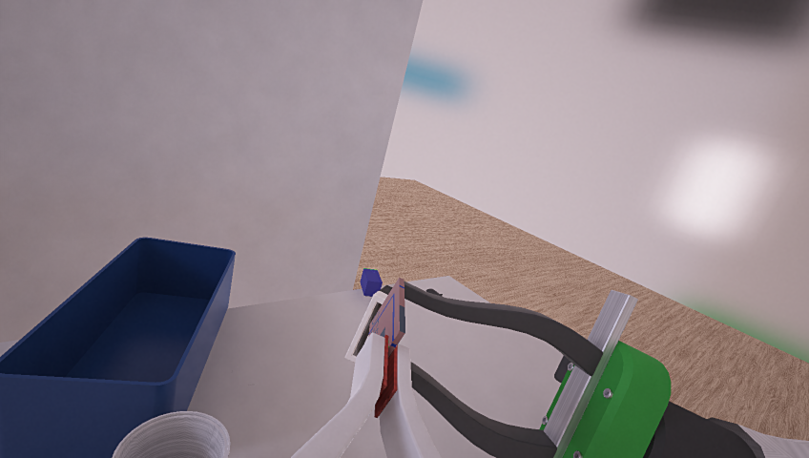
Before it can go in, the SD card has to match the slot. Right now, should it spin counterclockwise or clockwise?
counterclockwise
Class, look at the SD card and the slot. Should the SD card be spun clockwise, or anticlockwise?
anticlockwise
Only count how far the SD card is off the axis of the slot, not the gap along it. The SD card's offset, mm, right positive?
10 mm
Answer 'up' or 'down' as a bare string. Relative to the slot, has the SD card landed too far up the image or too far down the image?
up
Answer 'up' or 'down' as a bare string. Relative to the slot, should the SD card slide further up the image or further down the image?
down
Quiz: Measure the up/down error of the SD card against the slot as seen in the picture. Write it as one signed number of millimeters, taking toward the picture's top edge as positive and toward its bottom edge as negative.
+14 mm
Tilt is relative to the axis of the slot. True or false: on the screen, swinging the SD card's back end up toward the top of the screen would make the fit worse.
False
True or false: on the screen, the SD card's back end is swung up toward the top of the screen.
False
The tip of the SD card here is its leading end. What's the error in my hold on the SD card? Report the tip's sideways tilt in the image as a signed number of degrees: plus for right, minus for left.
-5°
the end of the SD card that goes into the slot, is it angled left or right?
left
